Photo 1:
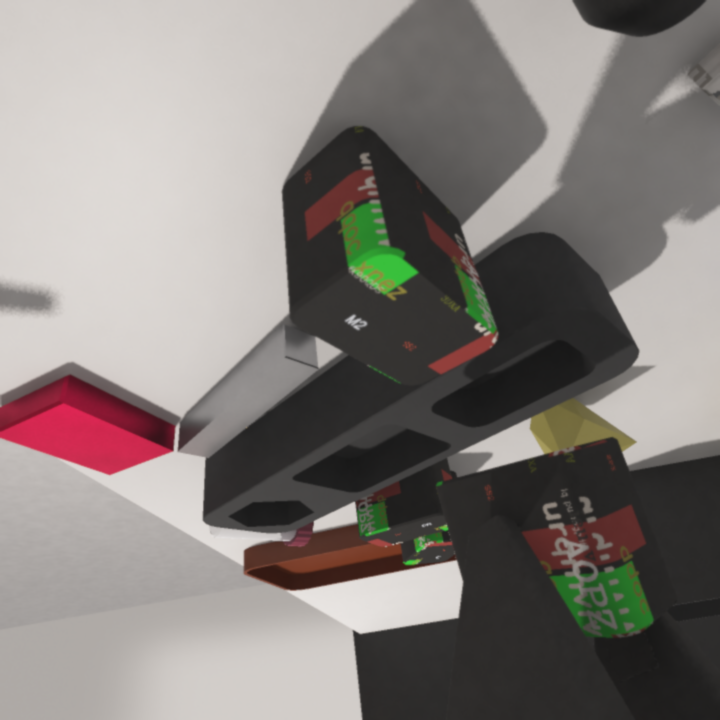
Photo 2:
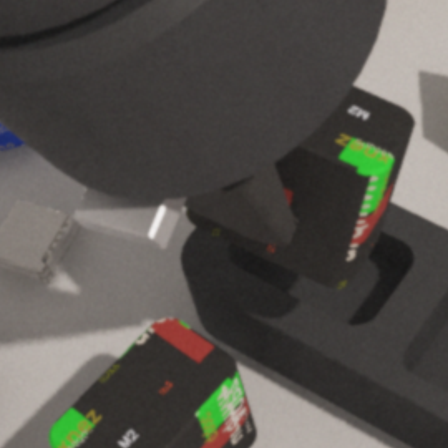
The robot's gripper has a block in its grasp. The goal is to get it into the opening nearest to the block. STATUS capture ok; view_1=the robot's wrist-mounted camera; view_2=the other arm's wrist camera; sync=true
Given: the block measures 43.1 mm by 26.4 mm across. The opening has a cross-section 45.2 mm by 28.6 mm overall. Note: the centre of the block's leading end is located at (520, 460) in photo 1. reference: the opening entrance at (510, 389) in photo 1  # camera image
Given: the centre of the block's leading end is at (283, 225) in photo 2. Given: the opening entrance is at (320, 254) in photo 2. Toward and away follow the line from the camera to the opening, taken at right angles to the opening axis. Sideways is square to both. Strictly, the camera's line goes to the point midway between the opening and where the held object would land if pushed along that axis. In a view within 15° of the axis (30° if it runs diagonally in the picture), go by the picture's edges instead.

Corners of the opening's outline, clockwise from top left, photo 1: (422, 409), (556, 334), (603, 368), (476, 430)
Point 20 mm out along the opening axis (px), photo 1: (531, 450)
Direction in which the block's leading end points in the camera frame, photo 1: [-0.24, -0.93, 0.27]
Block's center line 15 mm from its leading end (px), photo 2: (294, 179)
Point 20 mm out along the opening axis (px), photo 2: (313, 209)
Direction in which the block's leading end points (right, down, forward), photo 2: [-0.23, 0.66, 0.72]
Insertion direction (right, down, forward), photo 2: [0.05, 0.53, 0.85]
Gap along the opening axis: 25.4 mm
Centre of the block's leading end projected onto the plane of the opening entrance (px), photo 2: (295, 282)
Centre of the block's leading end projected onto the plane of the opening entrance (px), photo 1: (493, 377)

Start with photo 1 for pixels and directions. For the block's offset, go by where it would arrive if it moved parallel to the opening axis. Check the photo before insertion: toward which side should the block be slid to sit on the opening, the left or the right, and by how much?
The right, 3.7 mm

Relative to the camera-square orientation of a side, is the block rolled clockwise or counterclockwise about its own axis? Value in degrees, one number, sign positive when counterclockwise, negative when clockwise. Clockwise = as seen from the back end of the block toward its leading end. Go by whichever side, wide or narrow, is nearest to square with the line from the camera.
35

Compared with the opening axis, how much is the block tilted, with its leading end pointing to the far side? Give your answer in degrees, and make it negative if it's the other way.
-19

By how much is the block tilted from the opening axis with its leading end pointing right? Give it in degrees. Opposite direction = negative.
0

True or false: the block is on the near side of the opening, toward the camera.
True

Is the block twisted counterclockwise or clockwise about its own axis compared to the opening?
Counterclockwise

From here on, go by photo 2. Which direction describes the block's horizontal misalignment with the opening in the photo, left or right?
Left

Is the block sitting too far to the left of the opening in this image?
Yes
